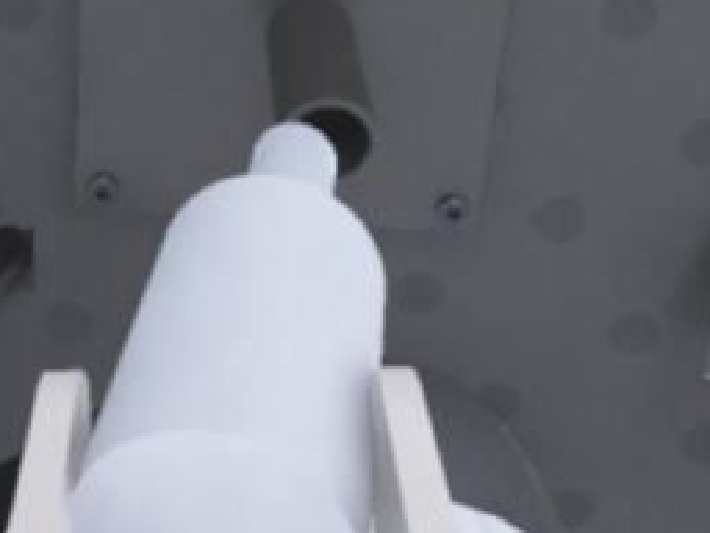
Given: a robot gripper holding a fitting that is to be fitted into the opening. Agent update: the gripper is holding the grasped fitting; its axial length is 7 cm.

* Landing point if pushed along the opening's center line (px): (290, 121)
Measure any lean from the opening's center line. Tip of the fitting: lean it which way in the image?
Left
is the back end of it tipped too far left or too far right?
left
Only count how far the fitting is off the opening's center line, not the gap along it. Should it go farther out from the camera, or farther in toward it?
Farther out from the camera, 4.6 mm.
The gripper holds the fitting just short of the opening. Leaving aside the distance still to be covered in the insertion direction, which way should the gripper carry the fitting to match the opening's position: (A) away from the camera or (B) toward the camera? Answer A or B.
A
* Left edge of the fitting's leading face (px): (257, 161)
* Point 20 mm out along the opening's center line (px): (343, 228)
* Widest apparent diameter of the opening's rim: 81 px
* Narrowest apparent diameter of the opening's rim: 71 px
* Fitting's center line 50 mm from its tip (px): (244, 403)
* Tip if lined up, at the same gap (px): (335, 183)
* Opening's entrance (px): (329, 144)
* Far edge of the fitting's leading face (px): (300, 194)
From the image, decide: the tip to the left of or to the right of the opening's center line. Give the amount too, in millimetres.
Left, 5.1 mm
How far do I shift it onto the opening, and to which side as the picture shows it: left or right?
5.1 mm to the right
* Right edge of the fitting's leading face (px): (333, 157)
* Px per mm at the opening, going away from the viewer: 6.0
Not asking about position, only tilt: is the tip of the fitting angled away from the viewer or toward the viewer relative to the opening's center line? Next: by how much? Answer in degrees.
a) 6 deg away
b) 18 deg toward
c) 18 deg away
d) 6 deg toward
a
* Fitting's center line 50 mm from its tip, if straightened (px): (330, 439)
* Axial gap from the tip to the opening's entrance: 9.8 mm
